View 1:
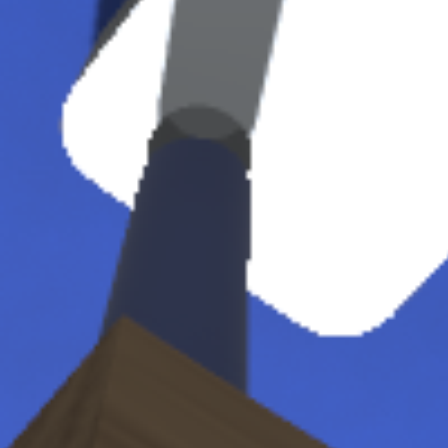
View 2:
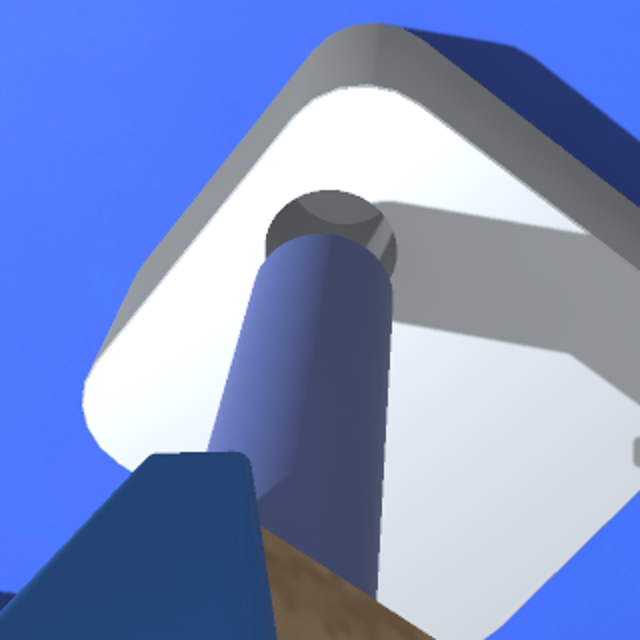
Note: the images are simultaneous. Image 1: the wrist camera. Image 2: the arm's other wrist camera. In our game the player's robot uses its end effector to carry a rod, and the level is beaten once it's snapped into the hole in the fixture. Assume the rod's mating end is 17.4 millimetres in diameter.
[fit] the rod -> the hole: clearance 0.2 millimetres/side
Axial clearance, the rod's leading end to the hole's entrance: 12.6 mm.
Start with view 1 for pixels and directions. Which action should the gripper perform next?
It's lined up and straight, so guide it straight in.
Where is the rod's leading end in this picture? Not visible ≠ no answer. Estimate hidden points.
[195, 186]
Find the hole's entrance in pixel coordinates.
[199, 155]
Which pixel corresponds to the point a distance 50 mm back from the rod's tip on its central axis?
[171, 364]
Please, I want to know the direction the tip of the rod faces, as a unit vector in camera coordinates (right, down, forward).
[-0.05, -0.32, 0.95]
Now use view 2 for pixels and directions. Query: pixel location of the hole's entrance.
[330, 251]
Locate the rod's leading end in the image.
[323, 293]
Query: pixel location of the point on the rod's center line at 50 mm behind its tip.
[282, 541]
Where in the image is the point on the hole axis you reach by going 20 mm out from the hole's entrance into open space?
[319, 320]
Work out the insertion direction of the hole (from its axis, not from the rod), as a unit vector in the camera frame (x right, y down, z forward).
[0.01, -0.36, 0.93]
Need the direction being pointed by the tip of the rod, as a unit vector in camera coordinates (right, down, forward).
[0.01, -0.36, 0.93]
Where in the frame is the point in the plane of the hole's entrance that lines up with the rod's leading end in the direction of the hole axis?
[330, 251]
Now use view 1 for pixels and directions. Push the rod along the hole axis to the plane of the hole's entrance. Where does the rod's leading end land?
[199, 155]
